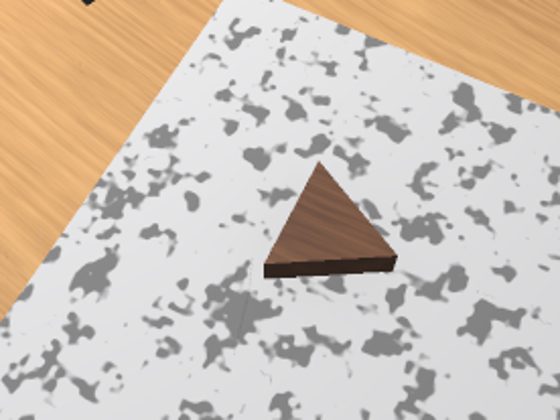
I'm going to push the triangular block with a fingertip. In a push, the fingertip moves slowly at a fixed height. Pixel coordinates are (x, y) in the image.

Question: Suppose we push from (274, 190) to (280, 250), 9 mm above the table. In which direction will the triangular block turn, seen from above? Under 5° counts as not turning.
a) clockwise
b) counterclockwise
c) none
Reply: b
